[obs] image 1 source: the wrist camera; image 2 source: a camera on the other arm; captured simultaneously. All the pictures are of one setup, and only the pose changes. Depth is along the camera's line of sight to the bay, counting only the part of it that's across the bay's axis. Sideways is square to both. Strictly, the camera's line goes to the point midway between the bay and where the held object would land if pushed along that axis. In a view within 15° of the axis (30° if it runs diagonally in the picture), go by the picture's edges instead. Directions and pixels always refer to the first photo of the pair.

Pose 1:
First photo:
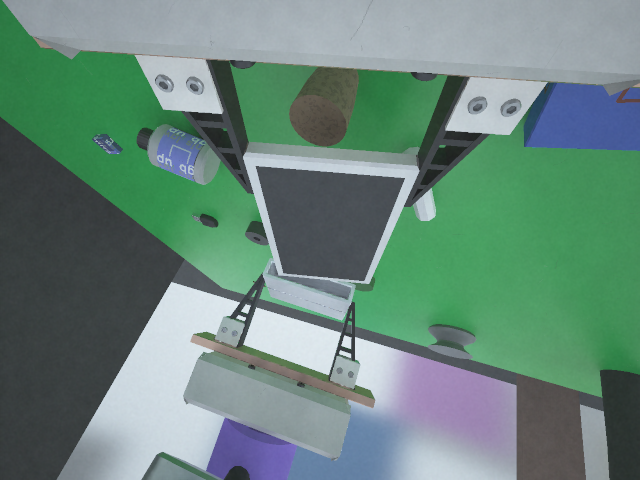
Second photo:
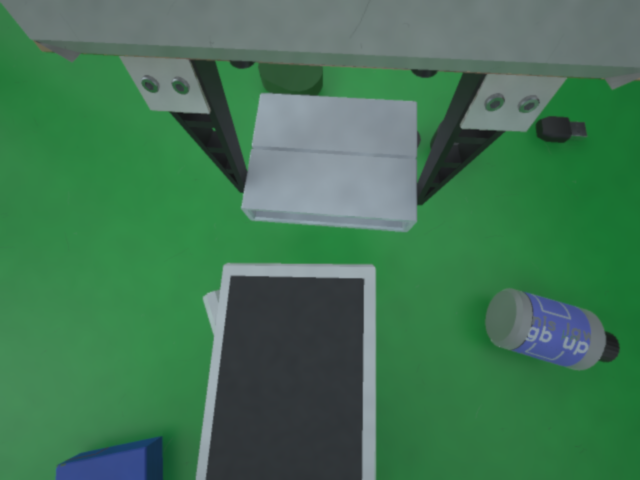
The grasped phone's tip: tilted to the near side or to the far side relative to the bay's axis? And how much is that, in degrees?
near side, 1°
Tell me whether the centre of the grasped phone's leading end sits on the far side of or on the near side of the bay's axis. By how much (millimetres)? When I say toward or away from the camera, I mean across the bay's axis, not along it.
near side, 2.6 mm
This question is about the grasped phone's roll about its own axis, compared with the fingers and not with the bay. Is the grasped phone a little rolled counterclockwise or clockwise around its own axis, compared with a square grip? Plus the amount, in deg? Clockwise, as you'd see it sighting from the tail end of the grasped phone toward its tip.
0°
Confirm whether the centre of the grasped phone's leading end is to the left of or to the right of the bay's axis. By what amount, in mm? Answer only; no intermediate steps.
right, 10.0 mm
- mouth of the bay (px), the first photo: (309, 280)
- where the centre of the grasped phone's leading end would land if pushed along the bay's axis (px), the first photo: (322, 284)

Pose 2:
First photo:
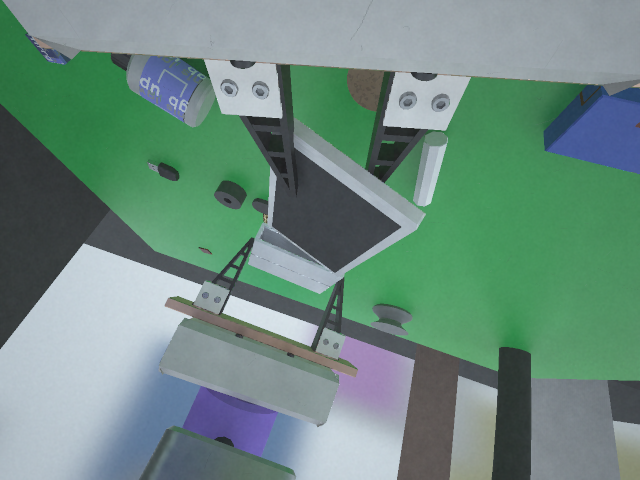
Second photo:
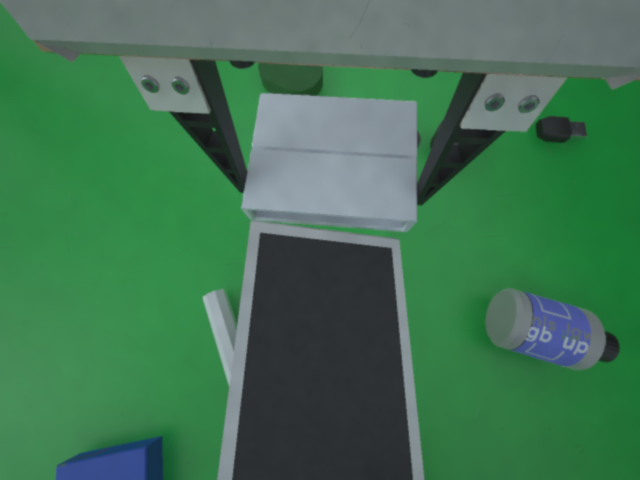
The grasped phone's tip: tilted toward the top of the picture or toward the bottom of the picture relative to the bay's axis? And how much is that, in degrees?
up, 7°
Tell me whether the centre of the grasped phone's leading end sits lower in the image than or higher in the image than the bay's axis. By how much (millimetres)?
higher, 0.4 mm
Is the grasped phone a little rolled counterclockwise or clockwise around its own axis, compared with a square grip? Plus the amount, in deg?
clockwise, 29°
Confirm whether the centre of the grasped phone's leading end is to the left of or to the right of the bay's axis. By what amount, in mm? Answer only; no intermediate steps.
right, 0.2 mm
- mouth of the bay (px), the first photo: (303, 250)
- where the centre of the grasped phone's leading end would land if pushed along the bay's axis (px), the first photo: (303, 249)

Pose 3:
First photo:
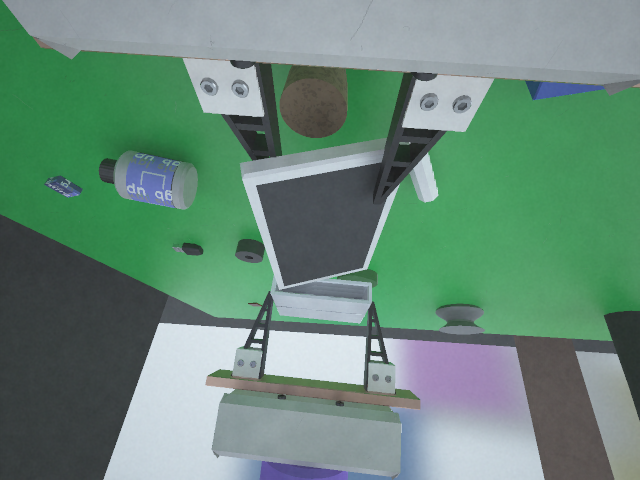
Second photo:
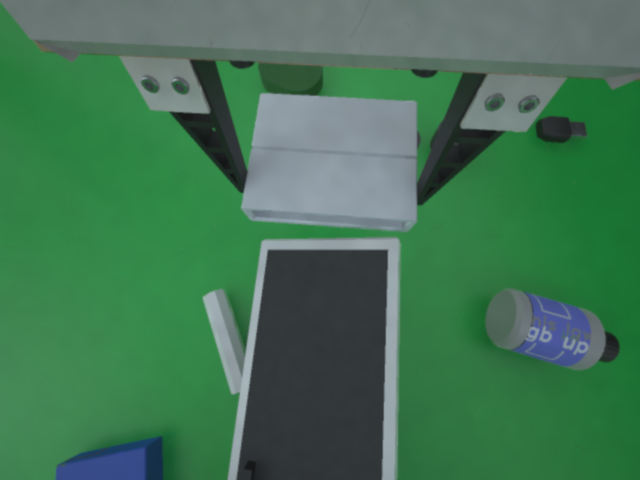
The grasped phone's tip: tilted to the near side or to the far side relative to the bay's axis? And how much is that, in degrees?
0°
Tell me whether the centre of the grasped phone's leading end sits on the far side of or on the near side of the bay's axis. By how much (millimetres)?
far side, 7.1 mm
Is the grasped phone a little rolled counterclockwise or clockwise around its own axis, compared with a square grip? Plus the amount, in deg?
counterclockwise, 20°
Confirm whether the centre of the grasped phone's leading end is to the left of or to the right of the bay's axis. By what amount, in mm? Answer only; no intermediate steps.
right, 0.3 mm
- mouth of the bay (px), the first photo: (321, 288)
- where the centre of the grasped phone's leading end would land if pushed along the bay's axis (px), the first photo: (322, 278)

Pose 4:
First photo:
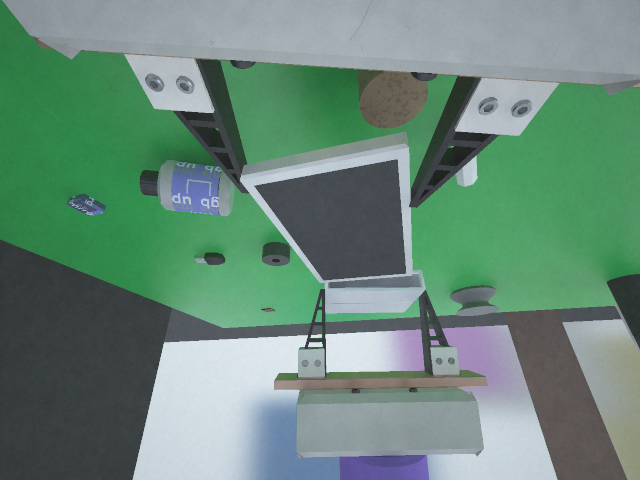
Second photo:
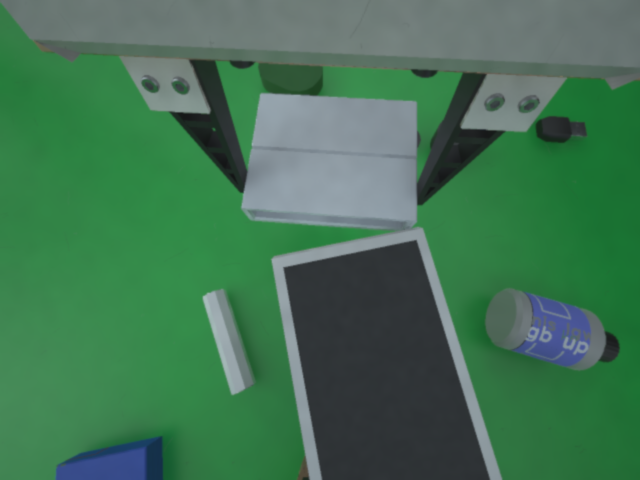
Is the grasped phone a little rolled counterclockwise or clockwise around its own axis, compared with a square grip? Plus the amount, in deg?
counterclockwise, 4°
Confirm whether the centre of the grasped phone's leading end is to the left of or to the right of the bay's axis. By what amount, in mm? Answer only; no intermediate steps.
left, 7.6 mm
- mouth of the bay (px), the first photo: (374, 280)
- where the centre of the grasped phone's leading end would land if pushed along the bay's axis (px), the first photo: (362, 279)
